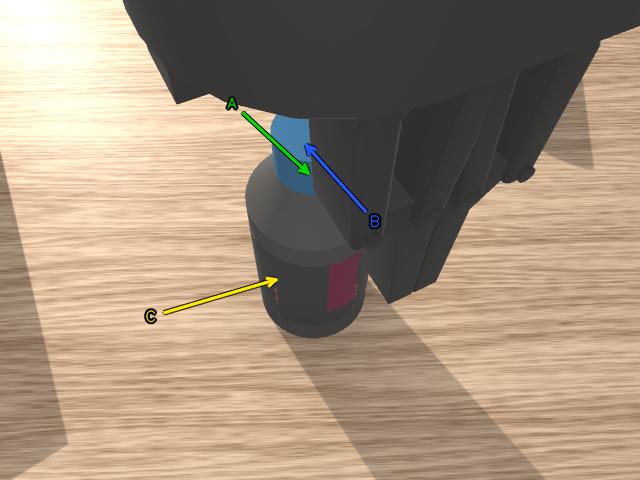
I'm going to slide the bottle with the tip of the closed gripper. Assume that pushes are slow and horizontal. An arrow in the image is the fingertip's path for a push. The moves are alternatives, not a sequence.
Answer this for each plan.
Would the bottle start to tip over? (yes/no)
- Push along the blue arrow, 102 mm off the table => yes
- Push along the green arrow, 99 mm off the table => yes
